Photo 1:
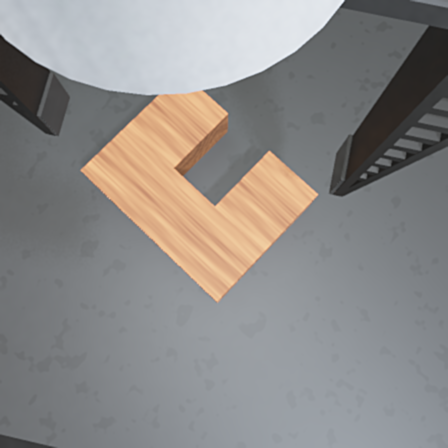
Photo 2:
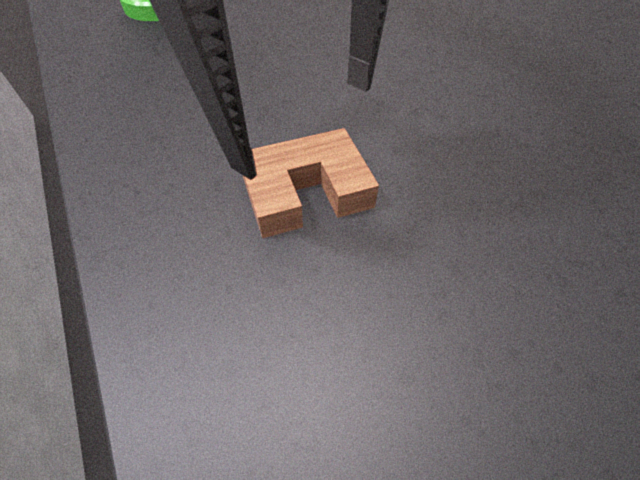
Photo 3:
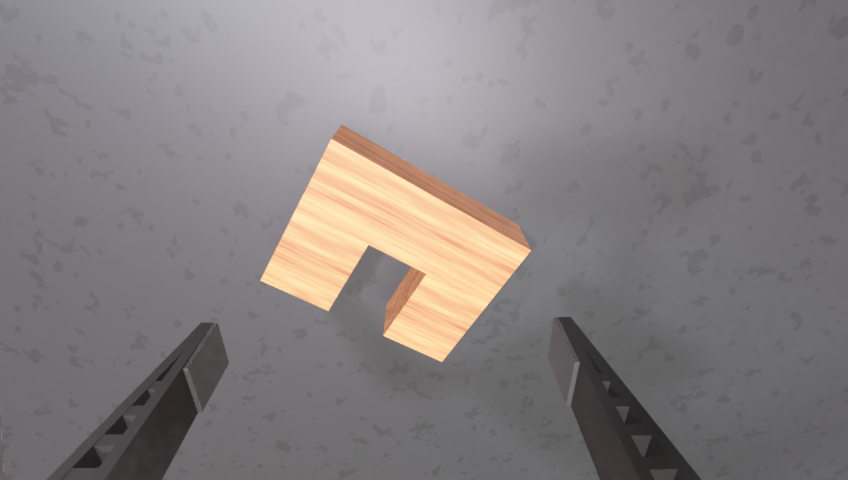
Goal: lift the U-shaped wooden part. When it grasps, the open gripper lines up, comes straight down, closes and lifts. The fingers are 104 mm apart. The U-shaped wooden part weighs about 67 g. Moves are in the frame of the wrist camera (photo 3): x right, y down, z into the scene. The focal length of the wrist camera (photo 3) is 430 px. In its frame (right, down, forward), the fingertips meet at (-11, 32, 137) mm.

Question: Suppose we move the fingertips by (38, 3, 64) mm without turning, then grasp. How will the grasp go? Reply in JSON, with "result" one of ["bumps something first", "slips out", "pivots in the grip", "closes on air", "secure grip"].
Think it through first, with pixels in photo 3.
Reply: Open fingertips: (370, 315) and (592, 312)
Their height above the table: 8 mm
Way in: clear.
The fingers overlap it by 15 mm from their tips.
Width at the pads: 31 mm
Once gripped, the pads press on it about 5° from head-on.
Weight: about 67 g
Center of mass: (398, 246), 40 mm horizontally from the middle of where it's gripped
The pads can hold that.
Answer: {"result": "secure grip"}

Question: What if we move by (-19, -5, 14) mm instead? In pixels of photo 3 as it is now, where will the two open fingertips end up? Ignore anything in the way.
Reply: (189, 317) and (485, 313)

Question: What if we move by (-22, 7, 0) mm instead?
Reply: (155, 365) and (482, 359)

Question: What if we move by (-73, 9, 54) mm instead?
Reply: (116, 333) and (352, 330)

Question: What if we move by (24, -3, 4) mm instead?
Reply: (303, 331) and (618, 326)

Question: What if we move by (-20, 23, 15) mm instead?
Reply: (187, 397) and (482, 391)

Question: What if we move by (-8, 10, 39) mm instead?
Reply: (249, 345) and (503, 341)

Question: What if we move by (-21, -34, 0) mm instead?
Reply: (158, 236) and (485, 232)
